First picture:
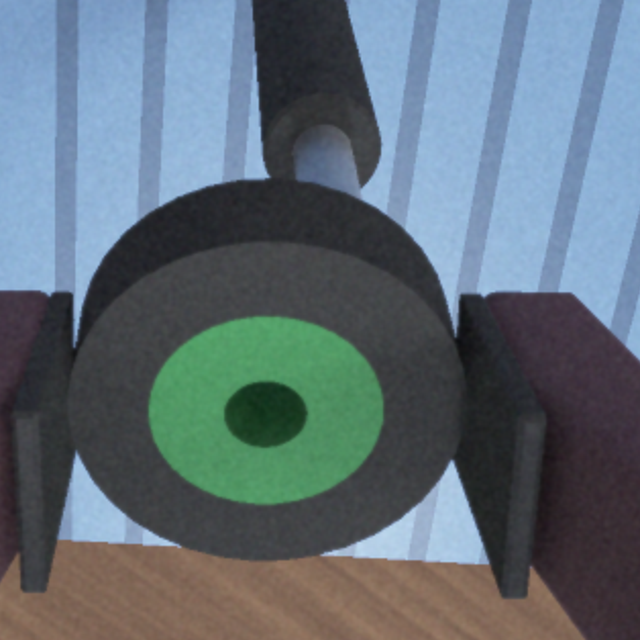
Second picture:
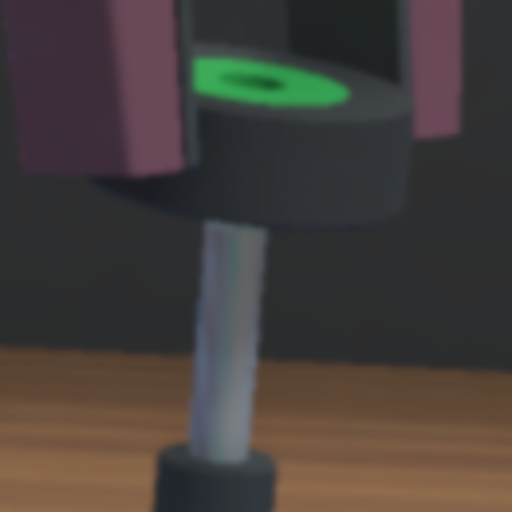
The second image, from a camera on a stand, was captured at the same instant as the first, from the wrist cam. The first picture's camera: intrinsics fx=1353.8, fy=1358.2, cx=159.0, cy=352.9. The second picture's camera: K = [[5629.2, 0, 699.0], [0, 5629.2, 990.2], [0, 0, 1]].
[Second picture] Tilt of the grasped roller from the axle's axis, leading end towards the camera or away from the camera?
away
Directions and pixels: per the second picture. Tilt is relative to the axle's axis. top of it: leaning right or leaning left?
right
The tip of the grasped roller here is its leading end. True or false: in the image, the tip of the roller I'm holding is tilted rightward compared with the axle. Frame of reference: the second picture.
False
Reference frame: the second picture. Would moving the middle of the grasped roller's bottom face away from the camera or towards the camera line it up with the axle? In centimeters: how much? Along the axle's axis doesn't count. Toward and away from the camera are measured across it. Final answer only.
1.02 cm away
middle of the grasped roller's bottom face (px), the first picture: [262, 339]
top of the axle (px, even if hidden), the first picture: [339, 258]
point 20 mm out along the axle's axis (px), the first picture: [355, 358]
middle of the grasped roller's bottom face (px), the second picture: [238, 190]
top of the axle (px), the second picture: [236, 225]
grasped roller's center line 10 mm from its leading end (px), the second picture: [249, 106]
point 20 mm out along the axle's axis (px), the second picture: [249, 57]
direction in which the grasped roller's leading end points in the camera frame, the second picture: [-0.15, 0.93, 0.34]
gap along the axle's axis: 0.61 cm
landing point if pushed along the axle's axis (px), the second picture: [234, 241]
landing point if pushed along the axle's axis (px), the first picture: [261, 310]
